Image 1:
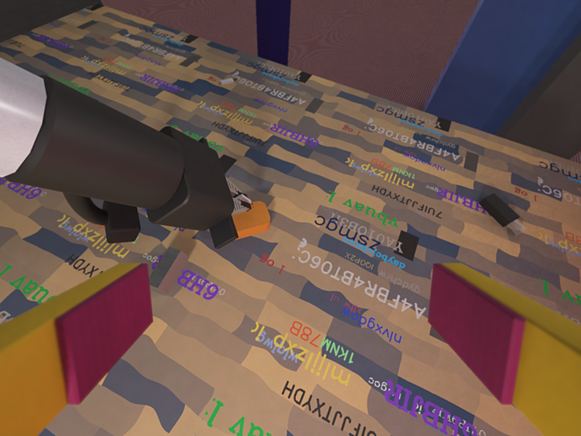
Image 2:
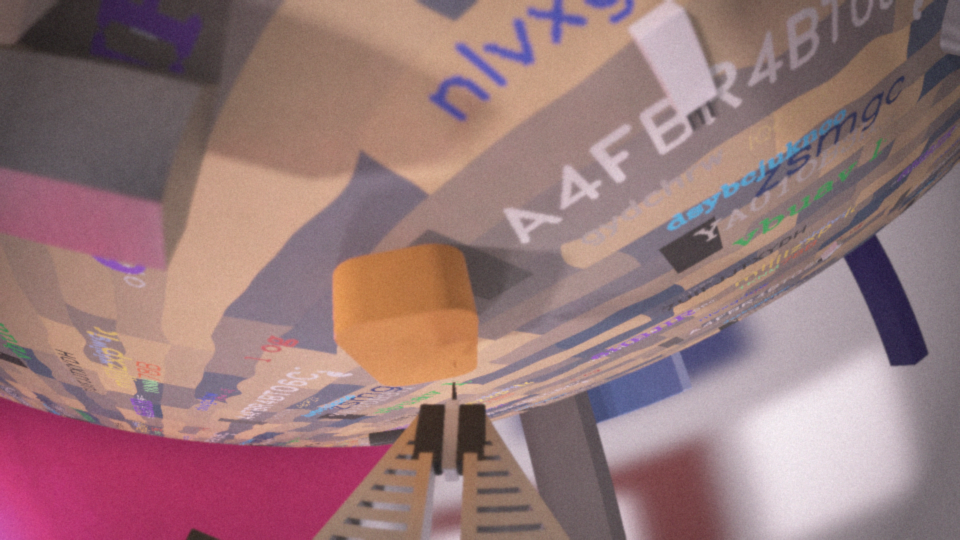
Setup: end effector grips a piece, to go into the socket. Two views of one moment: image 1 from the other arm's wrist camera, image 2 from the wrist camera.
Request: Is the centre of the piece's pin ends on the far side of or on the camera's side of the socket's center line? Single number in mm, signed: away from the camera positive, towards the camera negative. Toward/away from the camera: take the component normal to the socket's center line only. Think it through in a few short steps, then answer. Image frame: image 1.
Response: Image 1: leading end at (250, 205), socket at (251, 207)
Image 2: leading end at (454, 387), socket at (455, 364)
Let g be the gap along the axis, d the offset away from image 1's camera, and s the offset to the right in image 1
s ≈ -0.4 mm
In image 1 it looks 2.8 mm out along the axis: 0.58 g + 0.81 d = 2.8
In image 2 it looks 6.9 mm out along the axis: 0.97 g + 0.05 d + 0.26 s = 6.9
Solving: g = 7.3 mm, d = -1.8 mm
So: -1.8

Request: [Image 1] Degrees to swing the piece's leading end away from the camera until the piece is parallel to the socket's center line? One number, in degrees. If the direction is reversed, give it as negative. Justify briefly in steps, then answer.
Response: Leading end at (250, 205)
20 mm back along its center line: (242, 199)
If it were straight, that would be at (249, 193)
The difference has a component of 4.0 px towards the camera
At about 0.76 px/mm, that's 4.0 / 0.76 = 5.3 mm
Its back end leans asin(5.3 / 20) = 15° that way, so its leading end points away from the camera
So: -15

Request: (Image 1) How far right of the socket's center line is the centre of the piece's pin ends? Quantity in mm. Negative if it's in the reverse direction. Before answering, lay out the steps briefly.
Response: Leading end at (250, 205), socket at (251, 207)
Gap along the axis ≈ 7.3 mm
Pushed straight in, it lands at (251, 208)
Its miss has a component of 0.3 px left
Scale that way ≈ 0.89 px/mm
Offset = 0.3 / 0.89 = 0.3 mm
So: -0.3

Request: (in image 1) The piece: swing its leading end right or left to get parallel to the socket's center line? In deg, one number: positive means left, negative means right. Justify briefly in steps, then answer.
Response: Leading end at (250, 205)
20 mm back along its center line: (242, 199)
If it were straight, that would be at (249, 193)
The difference has a component of 7.4 px left
At about 0.97 px/mm, that's 7.4 / 0.97 = 7.6 mm
Its back end leans asin(7.6 / 20) = 22° that way, so its leading end points right
So: 22

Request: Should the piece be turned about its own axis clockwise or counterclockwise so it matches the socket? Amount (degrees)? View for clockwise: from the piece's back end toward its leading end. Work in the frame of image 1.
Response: Unclear from this view: somewhere between 27° clockwise and 11° counterclockwise. I'd look again from closer, or from another side.
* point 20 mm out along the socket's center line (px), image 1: (250, 196)
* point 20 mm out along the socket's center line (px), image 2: (468, 427)
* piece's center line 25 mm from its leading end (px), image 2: (451, 462)
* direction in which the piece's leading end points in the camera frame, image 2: [-0.01, -0.57, 0.82]
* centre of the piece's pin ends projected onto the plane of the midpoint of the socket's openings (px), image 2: (450, 364)

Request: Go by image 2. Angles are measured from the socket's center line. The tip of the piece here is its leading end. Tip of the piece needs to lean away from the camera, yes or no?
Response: No
